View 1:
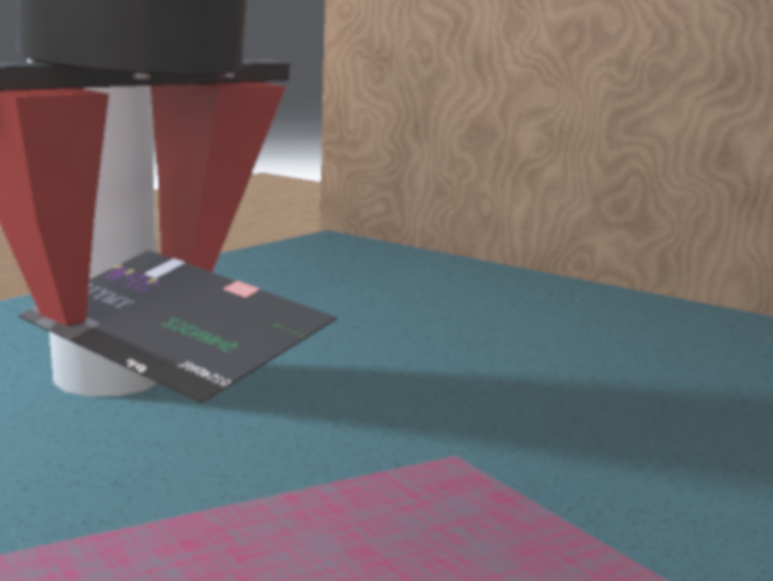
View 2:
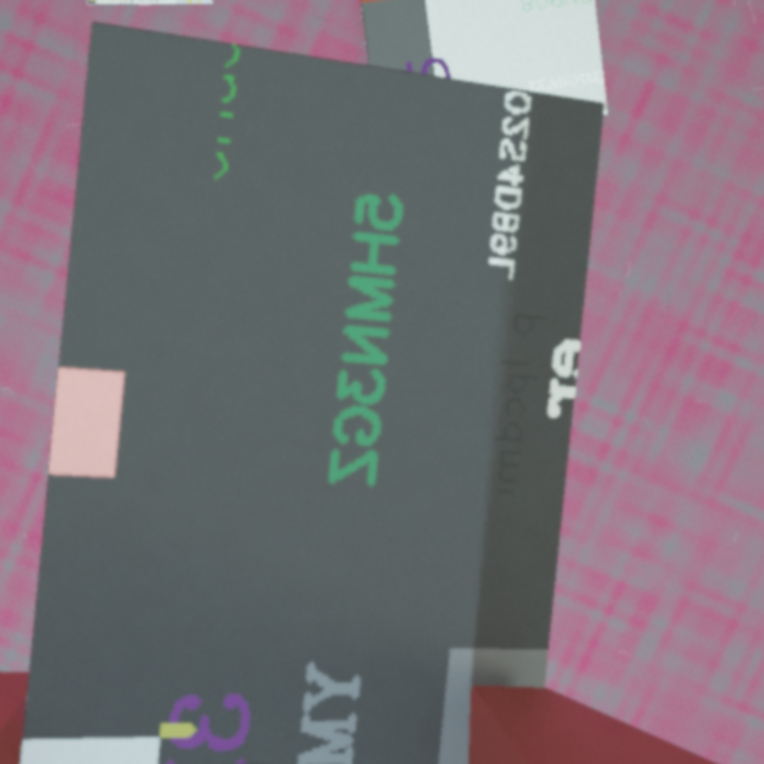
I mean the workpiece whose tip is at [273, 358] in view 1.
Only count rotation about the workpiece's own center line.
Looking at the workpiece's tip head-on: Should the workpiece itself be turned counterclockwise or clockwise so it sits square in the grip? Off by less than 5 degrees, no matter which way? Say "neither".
Clockwise
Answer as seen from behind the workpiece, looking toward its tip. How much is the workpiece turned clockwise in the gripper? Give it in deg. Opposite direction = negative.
15.6
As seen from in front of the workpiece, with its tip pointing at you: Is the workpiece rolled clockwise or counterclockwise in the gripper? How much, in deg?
Counterclockwise, 15.6 degrees
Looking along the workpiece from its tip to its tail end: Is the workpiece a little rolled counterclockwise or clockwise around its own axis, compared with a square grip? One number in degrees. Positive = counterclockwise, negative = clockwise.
15.6
